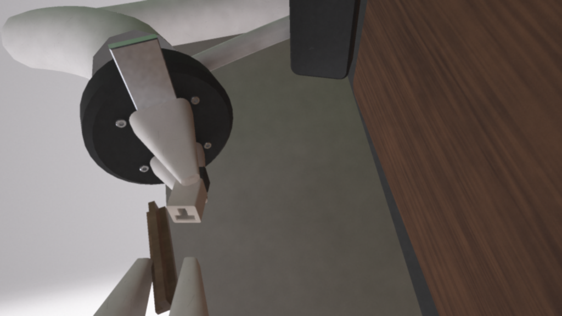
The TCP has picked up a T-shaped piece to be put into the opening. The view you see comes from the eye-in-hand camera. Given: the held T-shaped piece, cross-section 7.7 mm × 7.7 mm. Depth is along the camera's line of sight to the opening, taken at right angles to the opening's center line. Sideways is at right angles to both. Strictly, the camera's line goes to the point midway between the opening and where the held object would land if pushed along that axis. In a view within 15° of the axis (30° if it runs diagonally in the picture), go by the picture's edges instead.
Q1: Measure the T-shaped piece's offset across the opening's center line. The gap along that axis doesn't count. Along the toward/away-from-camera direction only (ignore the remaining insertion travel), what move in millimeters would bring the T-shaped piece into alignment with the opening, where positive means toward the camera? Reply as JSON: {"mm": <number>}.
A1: {"mm": -5.8}

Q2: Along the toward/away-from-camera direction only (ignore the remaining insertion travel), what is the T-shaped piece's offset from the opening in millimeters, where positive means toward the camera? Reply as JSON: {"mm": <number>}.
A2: {"mm": 5.8}

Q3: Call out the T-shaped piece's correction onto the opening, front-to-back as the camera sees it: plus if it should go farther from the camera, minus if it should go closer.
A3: +5.8 mm

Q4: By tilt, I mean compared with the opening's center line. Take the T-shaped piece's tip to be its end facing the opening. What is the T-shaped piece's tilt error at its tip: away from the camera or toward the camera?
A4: The tip is off by 11° away from the camera.

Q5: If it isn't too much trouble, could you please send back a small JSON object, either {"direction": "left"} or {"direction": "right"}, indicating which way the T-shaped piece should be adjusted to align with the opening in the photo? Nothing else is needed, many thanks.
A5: {"direction": "right"}

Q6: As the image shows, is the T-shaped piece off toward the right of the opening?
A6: No

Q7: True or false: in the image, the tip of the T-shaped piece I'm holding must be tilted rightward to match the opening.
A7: True

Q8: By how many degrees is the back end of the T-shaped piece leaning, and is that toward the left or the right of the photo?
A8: 20°, toward the right.
